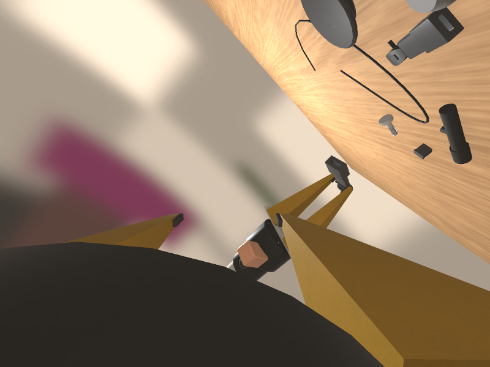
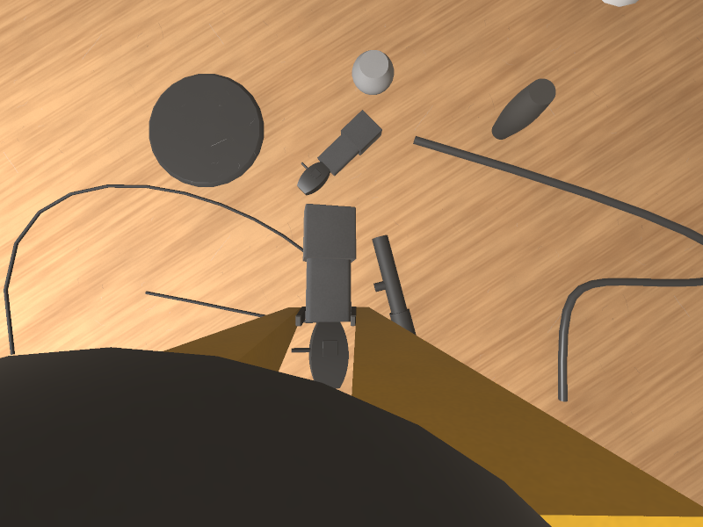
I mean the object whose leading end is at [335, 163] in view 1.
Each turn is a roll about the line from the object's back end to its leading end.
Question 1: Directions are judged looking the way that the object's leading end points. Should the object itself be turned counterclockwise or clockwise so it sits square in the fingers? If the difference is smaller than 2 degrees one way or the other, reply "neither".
Counterclockwise
